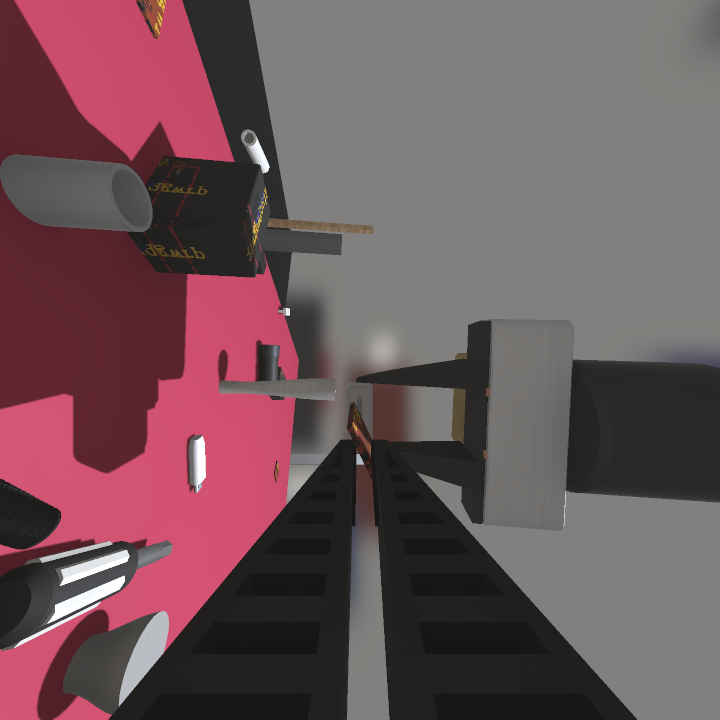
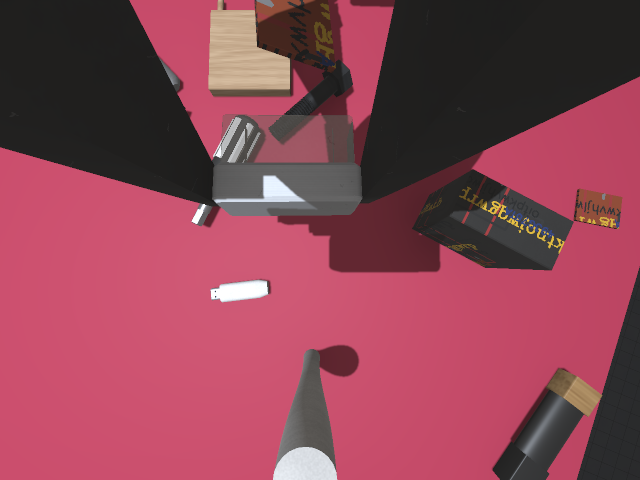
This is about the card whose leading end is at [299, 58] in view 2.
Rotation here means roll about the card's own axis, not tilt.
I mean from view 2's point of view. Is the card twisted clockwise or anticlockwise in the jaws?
Clockwise
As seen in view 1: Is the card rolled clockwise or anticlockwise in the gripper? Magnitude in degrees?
Anticlockwise, 25°
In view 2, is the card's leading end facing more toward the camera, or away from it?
Toward
